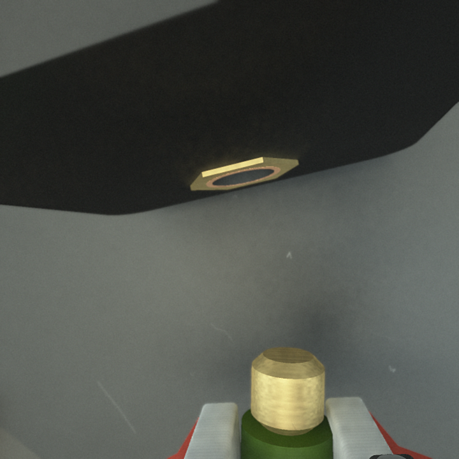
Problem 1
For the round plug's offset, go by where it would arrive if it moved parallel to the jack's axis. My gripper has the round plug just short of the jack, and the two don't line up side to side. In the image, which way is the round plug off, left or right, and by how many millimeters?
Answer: Right, 2.1 mm
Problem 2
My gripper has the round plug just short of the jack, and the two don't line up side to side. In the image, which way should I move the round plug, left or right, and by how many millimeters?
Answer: Left, 2.1 mm
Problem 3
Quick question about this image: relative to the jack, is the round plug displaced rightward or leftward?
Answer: It's displaced rightward.
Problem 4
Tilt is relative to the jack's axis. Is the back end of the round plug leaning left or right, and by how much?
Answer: Left, 12.3°
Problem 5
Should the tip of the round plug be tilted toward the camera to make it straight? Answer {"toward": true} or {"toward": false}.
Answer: {"toward": false}
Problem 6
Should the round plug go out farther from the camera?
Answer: Yes
